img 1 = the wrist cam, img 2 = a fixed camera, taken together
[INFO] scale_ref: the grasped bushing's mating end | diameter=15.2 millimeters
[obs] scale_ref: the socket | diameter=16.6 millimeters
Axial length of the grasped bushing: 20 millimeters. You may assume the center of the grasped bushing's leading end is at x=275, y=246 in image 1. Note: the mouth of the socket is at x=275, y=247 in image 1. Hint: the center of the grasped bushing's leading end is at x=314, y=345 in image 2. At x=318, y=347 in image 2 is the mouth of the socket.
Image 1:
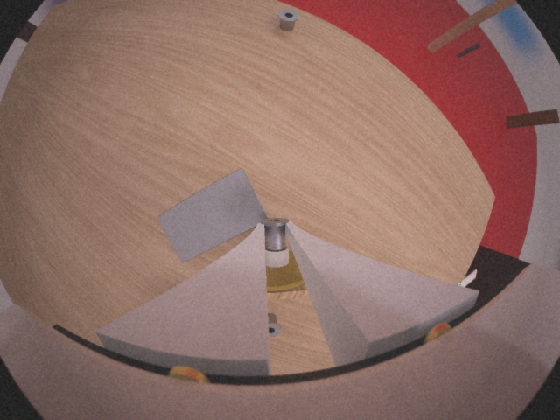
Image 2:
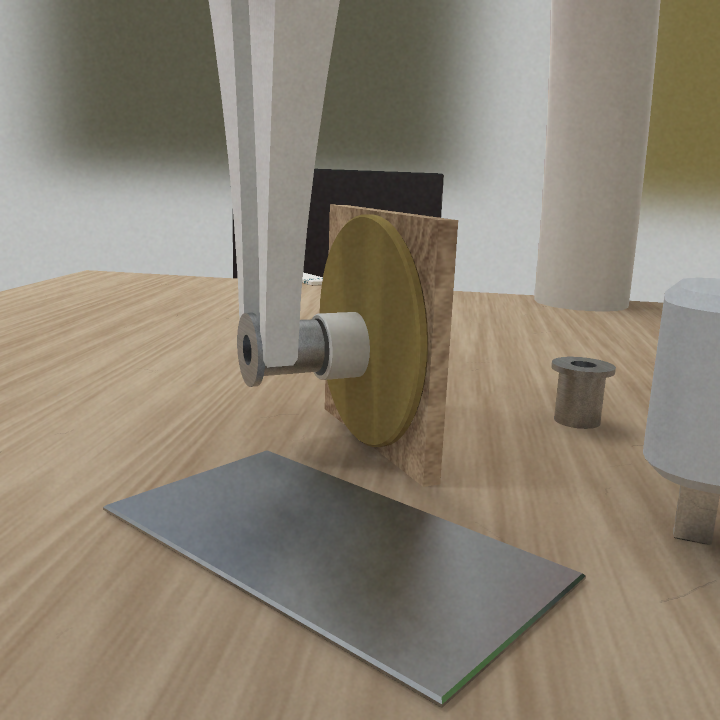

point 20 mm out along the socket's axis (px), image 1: x=274, y=221
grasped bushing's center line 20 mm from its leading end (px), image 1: x=274, y=220
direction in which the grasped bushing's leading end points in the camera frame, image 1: [0.03, 0.99, 0.14]
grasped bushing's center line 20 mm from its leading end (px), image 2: x=247, y=350
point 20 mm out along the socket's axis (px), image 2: x=251, y=351
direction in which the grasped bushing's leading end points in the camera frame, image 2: [0.91, -0.07, 0.41]
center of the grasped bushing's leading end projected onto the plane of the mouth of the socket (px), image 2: x=318, y=345
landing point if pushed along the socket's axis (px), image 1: x=275, y=248
